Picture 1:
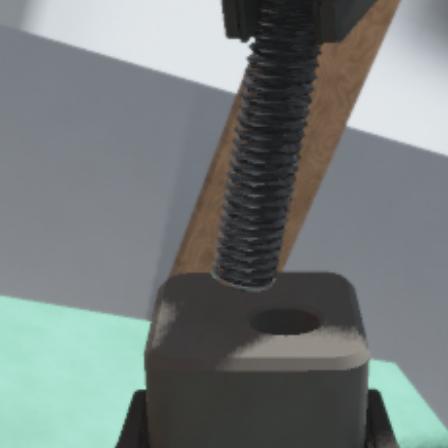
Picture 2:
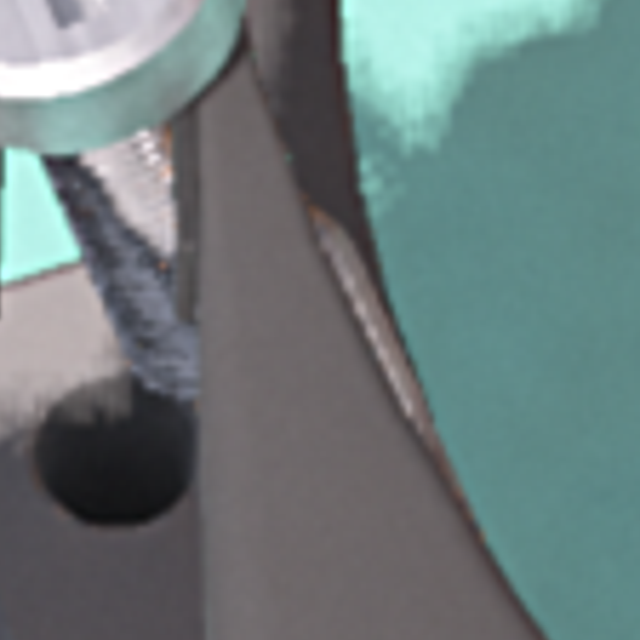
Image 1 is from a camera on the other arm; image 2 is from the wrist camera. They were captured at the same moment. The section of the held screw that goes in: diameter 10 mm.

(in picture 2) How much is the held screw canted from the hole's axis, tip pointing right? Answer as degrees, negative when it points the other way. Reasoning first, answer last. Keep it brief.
Tip at (193, 332)
30 mm back along its center line: (119, 133)
If it were straight, that would be at (211, 116)
The difference has a component of 91.2 px left
At about 17.4 px/mm, that's 91.2 / 17.4 = 5.2 mm
Its back end leans asin(5.2 / 30) = 10° that way, so its tip points right
=> 10
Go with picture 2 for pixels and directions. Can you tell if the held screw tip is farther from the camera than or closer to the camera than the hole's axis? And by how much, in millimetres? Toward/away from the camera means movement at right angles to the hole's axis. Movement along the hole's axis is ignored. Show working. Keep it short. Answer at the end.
Picture 2: tip at (193, 332), hole at (115, 448)
Picture 1: tip at (242, 278), hole at (285, 318)
Let g be the gap along the axis, d the offset away from picture 2's camera, and s the offset to the right in picture 2
s ≈ 4.8 mm
In picture 2 it looks 7.9 mm out along the axis: 0.38 g + 0.93 d - 0.03 s = 7.9
In picture 1 it looks 5.9 mm out along the axis: 0.91 g - 0.38 d + 0.15 s = 5.9
Solving: g = 7.9 mm, d = 5.4 mm
=> farther, 5.4 mm
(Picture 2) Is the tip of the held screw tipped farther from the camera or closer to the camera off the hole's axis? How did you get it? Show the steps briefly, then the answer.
Tip at (193, 332)
30 mm back along its center line: (119, 133)
If it were straight, that would be at (211, 116)
The difference has a component of 18.8 px closer to the camera
At about 15.21 px/mm, that's 18.8 / 15.21 = 1.2 mm
Its back end leans asin(1.2 / 30) = 2° that way, so its tip points farther from the camera
=> farther
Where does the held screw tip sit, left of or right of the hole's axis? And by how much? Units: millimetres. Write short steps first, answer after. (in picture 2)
Tip at (193, 332), hole at (115, 448)
Gap along the axis ≈ 8.0 mm
Pushed straight in, it lands at (189, 380)
Its miss has a component of 69.8 px right
Scale that way ≈ 14.63 px/mm
Offset = 69.8 / 14.63 = 4.8 mm
=> right, 4.8 mm
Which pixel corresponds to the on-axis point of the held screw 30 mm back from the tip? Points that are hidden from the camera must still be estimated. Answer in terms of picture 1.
(280, 76)
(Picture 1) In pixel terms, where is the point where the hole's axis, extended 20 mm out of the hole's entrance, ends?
(286, 194)
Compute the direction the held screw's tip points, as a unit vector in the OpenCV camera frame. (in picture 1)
[-0.15, 0.85, 0.51]
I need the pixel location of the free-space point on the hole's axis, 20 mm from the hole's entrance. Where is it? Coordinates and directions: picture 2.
(119, 326)
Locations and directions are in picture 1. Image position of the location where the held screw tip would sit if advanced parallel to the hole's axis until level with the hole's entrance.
(243, 326)
